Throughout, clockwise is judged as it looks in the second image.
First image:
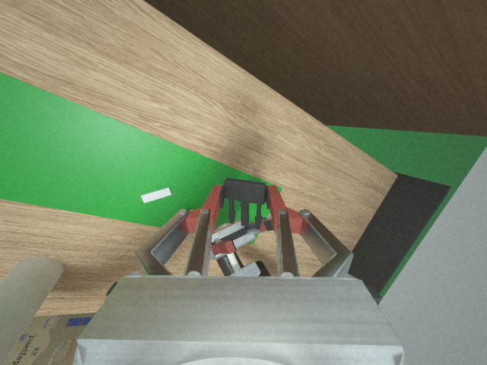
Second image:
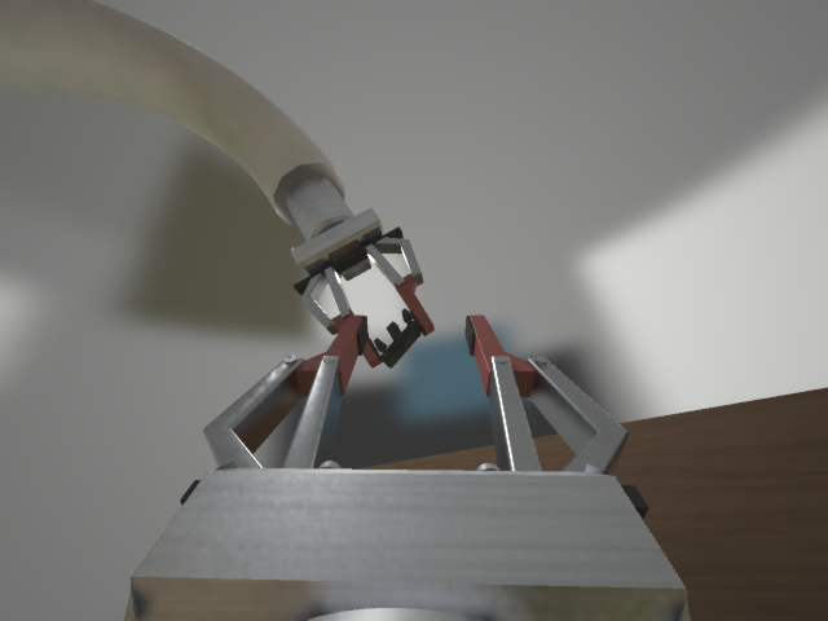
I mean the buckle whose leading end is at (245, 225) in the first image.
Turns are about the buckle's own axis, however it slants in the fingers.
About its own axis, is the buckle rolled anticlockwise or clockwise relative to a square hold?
anticlockwise

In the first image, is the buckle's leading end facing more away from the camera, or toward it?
away

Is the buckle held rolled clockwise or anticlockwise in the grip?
anticlockwise
